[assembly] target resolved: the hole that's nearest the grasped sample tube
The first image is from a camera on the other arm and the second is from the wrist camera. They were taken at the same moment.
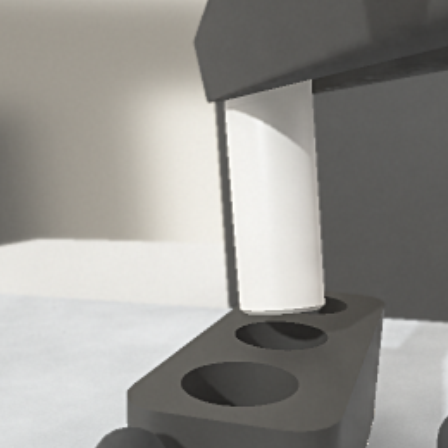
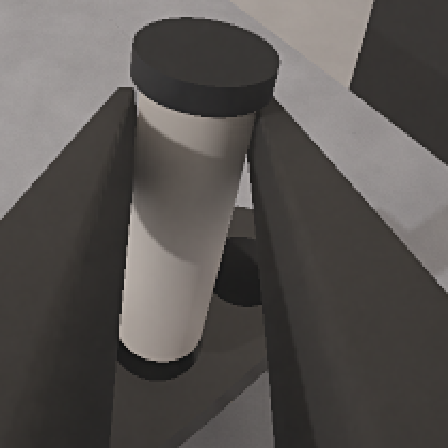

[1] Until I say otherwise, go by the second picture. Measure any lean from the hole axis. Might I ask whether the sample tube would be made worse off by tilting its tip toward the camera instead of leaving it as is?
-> Yes

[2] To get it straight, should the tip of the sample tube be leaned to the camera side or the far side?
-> Lean it 12° to the far side.
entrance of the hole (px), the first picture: (281, 334)
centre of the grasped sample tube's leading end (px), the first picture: (282, 310)
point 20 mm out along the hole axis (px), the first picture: (286, 249)
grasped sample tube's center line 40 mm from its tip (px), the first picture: (270, 129)
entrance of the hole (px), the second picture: (156, 339)
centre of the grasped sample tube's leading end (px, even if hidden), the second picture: (158, 329)
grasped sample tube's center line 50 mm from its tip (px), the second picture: (188, 160)
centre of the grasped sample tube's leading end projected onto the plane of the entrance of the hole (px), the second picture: (156, 338)
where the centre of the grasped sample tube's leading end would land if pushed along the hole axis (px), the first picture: (281, 334)
